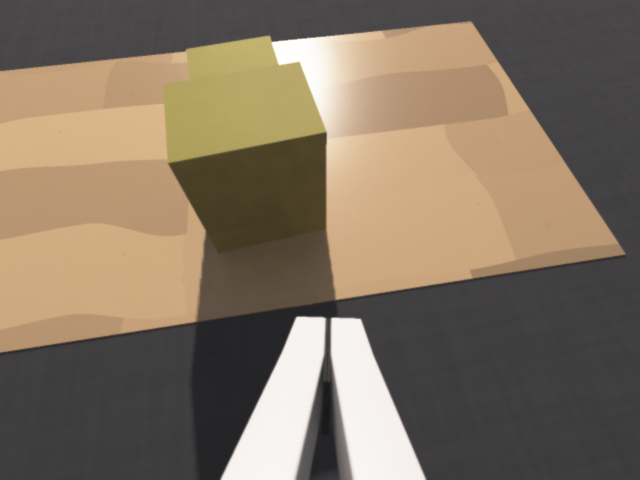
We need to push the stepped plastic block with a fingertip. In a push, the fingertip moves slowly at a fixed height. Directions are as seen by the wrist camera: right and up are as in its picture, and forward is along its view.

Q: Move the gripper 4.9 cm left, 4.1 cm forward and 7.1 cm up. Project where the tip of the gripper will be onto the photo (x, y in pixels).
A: (206, 142)

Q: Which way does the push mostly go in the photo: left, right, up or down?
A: up

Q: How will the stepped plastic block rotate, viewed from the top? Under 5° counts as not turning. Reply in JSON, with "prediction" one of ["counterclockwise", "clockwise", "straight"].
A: {"prediction": "clockwise"}

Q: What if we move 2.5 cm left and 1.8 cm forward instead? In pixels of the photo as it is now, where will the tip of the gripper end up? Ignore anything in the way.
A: (255, 326)

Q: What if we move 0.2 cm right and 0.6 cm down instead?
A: (334, 360)
